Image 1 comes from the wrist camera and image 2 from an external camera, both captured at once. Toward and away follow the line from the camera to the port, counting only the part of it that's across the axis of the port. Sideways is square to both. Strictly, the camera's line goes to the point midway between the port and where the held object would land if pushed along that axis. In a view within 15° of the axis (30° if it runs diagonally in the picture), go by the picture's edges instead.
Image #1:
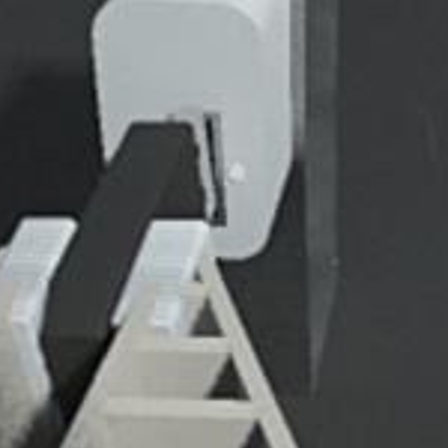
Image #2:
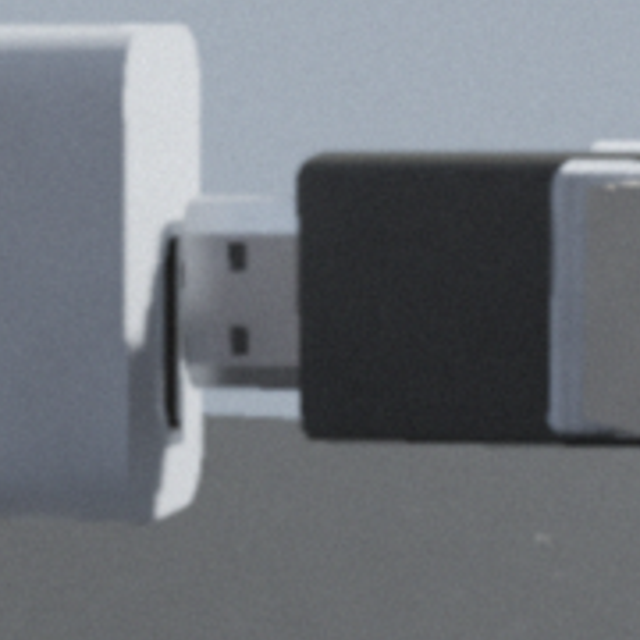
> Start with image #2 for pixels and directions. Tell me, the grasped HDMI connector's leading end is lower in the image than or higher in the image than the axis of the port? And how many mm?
Higher, 3.0 mm
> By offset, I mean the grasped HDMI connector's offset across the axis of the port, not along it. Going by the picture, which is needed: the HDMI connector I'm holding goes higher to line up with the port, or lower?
lower
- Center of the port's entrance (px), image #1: [195, 169]
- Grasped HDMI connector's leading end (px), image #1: [191, 154]
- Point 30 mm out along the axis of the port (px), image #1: [133, 322]
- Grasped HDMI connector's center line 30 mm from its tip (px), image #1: [126, 309]
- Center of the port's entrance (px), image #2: [170, 334]
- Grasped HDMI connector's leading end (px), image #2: [189, 294]
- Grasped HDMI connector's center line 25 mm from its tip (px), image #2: [526, 297]
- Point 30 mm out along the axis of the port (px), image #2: [575, 340]
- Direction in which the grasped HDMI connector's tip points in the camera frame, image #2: [-0.96, -0.03, 0.29]
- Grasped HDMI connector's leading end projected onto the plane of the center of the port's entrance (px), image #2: [170, 294]
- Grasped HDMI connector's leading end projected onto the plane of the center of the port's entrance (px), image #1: [194, 148]
